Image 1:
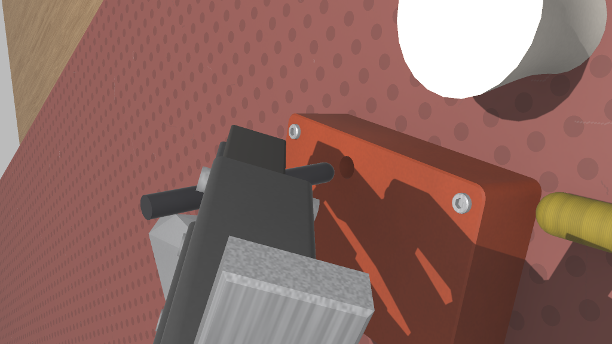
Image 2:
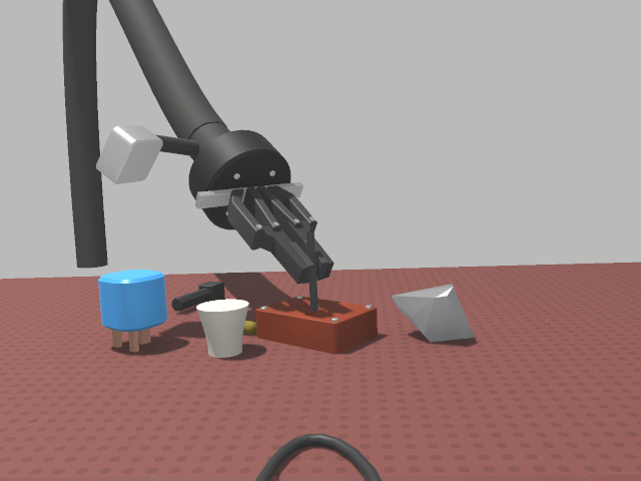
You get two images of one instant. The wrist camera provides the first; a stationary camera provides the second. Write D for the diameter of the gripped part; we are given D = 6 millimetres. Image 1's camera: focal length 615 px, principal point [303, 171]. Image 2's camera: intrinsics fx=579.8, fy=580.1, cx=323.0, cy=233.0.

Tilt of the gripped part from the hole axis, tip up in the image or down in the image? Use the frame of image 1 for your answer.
Up
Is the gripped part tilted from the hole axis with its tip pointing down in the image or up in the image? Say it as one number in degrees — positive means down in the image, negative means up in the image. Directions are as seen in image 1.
-6
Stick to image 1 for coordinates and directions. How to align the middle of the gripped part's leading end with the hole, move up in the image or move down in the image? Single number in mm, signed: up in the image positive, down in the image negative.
0.8
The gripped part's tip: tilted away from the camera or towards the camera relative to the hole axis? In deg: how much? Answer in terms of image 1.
3° away
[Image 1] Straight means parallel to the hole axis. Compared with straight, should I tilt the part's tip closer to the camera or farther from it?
Closer to the camera.
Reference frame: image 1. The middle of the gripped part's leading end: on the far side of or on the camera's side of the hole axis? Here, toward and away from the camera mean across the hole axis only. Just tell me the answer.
Far side
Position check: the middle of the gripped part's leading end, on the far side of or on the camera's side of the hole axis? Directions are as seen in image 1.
Far side
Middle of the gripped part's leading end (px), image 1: [331, 171]
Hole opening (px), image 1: [346, 167]
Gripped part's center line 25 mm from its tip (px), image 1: [263, 184]
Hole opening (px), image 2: [309, 314]
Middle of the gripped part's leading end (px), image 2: [314, 311]
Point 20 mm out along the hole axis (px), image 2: [308, 288]
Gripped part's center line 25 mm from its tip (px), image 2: [312, 277]
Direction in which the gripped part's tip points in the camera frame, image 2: [0.06, 1.00, 0.00]
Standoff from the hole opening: 2.6 mm
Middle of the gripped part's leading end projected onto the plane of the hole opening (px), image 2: [314, 314]
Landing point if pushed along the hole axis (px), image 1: [338, 170]
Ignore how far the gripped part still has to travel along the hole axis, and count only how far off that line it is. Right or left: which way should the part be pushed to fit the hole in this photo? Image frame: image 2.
It should be pushed to the left.
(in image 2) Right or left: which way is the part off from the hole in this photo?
It's off to the right.
